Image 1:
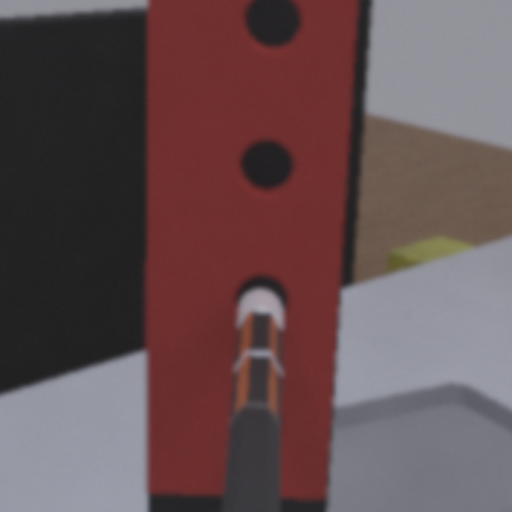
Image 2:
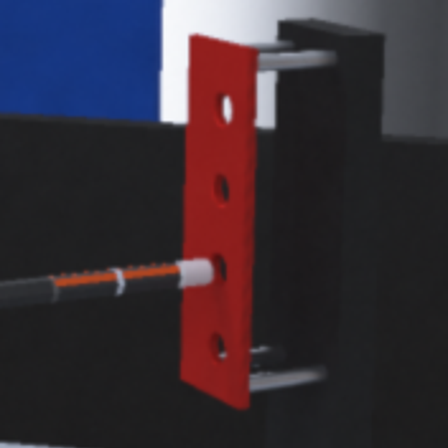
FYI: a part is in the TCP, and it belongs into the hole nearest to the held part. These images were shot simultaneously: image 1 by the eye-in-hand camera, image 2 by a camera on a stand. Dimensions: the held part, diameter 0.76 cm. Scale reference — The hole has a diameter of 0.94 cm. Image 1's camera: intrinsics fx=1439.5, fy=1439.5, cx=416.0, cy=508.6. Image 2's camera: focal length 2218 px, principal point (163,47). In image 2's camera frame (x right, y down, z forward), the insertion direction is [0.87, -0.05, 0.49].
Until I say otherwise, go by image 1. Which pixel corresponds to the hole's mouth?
(261,301)
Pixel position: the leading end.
(260,308)
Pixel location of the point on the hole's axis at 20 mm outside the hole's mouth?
(260,340)
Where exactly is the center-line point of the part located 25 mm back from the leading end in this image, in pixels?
(258,358)
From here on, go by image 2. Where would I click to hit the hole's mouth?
(217,269)
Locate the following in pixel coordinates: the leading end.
(208,271)
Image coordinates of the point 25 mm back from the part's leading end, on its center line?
(135,279)
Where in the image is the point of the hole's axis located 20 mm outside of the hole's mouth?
(159,276)
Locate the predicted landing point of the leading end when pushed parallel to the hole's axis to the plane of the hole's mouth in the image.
(217,270)
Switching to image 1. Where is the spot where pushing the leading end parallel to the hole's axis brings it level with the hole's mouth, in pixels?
(260,302)
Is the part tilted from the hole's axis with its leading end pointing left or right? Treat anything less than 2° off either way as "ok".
ok
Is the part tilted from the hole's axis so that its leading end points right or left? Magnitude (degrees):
0°
